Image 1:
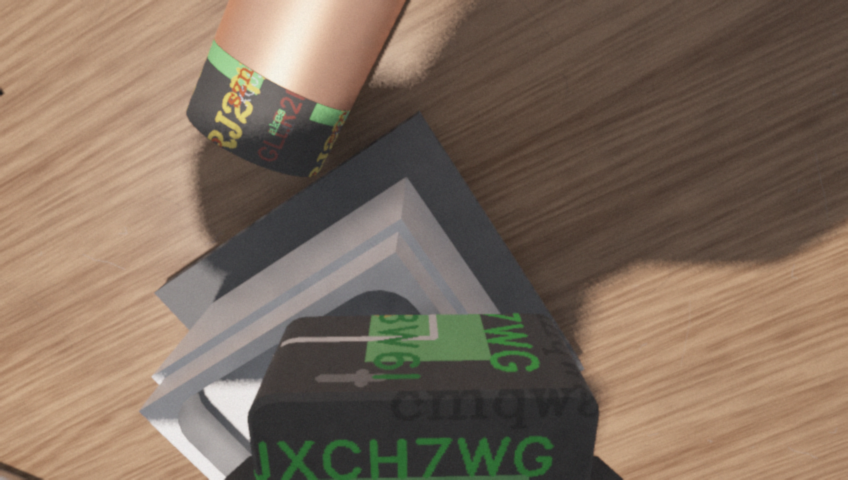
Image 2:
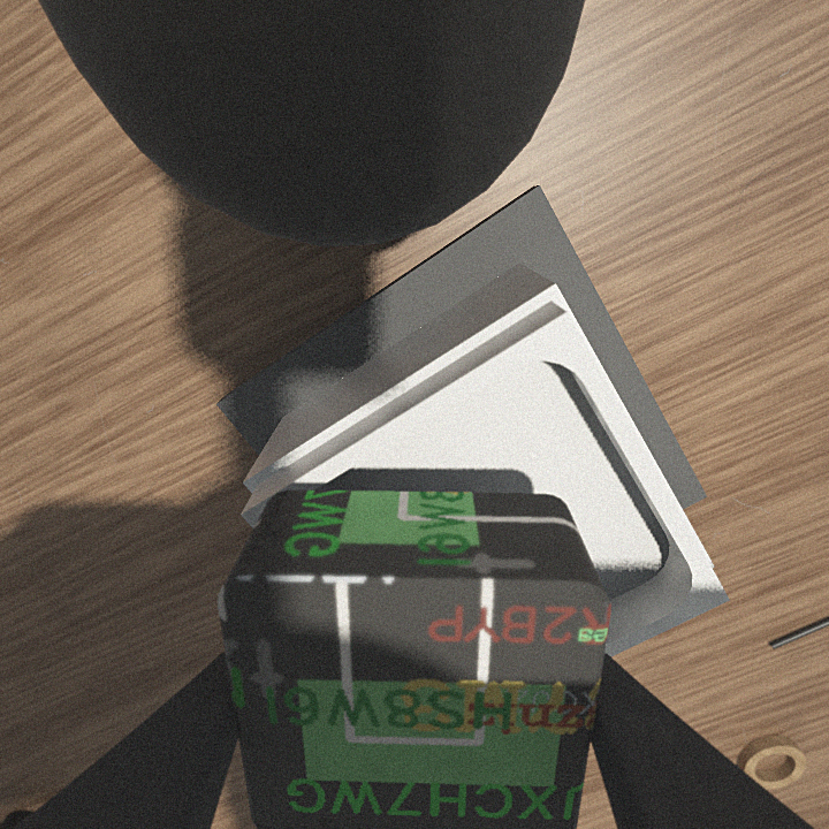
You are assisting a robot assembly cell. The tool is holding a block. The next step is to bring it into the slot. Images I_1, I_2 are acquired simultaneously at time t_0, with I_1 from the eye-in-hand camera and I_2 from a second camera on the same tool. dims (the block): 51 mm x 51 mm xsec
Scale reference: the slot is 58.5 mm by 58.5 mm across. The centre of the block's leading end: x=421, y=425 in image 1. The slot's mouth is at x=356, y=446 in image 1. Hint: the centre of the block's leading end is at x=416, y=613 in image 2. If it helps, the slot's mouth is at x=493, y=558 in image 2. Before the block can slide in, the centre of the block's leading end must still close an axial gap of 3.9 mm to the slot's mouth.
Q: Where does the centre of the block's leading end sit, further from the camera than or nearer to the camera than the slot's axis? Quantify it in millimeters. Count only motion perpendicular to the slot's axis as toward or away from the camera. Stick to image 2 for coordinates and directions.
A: 7 mm further
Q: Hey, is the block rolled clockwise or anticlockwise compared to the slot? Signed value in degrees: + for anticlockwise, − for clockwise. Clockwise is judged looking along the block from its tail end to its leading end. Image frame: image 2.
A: -33
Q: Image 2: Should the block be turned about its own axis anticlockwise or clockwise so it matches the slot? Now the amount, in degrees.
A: 33° anticlockwise
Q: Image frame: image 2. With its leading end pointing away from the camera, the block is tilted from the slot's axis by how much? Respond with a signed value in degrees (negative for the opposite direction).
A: 0
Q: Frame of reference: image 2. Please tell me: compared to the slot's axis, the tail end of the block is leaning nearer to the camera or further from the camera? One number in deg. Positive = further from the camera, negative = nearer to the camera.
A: 0
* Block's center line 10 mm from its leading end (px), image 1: x=422, y=462
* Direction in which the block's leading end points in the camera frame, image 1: [-0.03, -0.34, 0.94]
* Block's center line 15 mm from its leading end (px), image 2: x=414, y=679
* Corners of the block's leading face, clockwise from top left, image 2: x=269, y=491, x=566, y=495, x=541, y=716, x=292, y=710
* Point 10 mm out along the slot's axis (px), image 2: x=501, y=594
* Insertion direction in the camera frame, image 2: [0.00, -0.35, 0.94]
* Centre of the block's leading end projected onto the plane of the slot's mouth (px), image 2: x=416, y=599
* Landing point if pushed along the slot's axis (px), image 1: x=421, y=412
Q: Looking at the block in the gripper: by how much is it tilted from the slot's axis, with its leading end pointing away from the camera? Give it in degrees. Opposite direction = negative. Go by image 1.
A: 1
